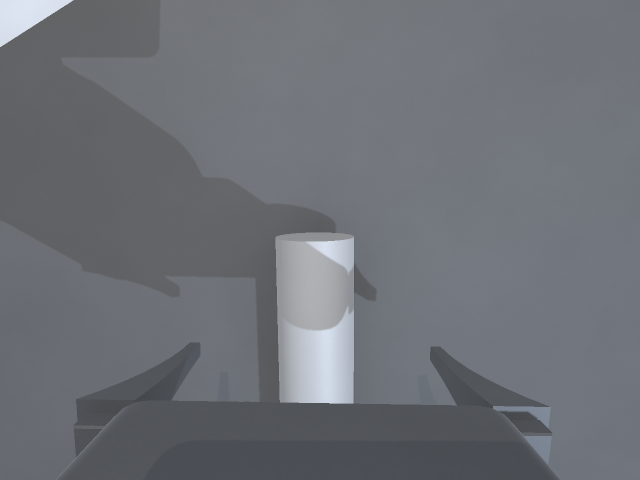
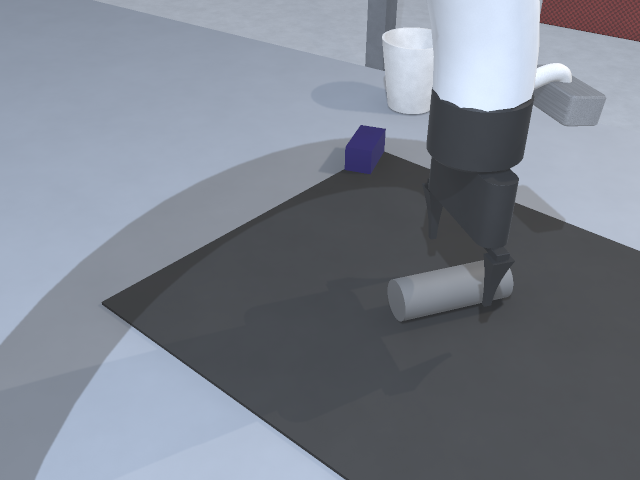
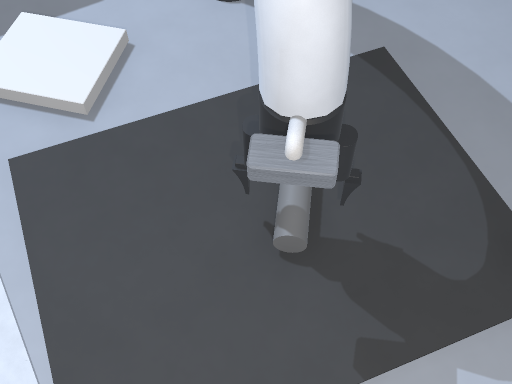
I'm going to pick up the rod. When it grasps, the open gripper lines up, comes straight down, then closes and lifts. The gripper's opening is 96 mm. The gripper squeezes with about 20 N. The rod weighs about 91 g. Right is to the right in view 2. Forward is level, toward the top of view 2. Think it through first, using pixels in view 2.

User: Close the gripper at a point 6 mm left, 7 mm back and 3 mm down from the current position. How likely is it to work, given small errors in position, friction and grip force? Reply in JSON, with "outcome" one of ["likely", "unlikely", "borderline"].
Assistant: Open fingertips: (427, 246) and (478, 312)
Their height above the table: 34 mm
Way in: clear.
The fingers overlap it by 2 mm from their tips.
They meet a corner or a slope.
That's too steep for friction to hold.
Answer: {"outcome": "unlikely"}
